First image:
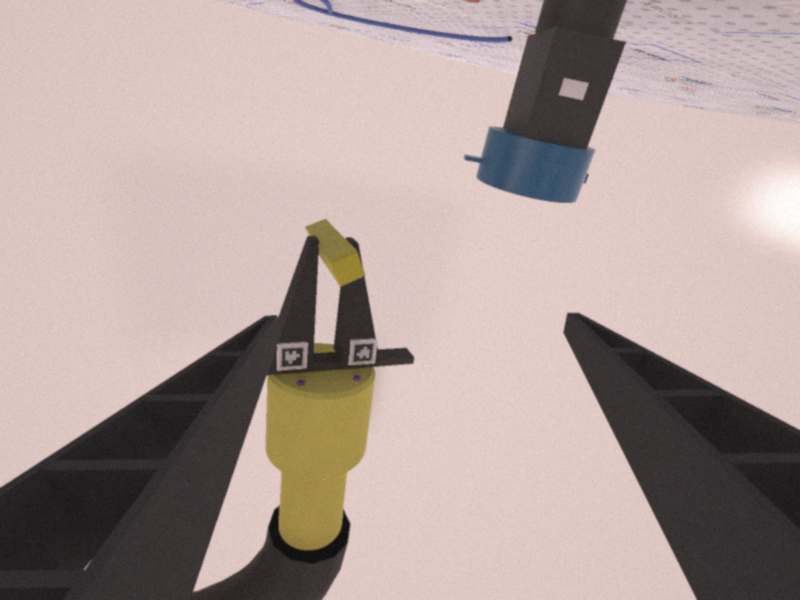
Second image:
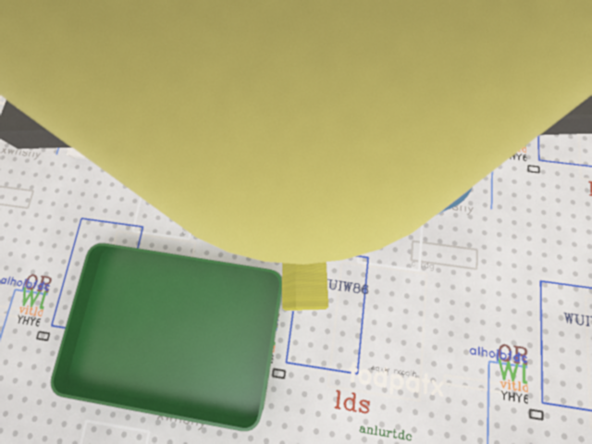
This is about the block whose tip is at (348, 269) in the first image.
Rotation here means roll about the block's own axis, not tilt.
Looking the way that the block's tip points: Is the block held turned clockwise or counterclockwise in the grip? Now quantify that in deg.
clockwise, 25.5°
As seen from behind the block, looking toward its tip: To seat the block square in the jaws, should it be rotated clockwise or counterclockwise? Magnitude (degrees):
counterclockwise, 25.5°
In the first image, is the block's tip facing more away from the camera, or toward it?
toward
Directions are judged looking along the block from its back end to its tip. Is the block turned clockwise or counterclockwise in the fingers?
clockwise
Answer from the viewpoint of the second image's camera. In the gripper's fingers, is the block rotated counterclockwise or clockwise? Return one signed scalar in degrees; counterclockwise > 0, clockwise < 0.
-25.5
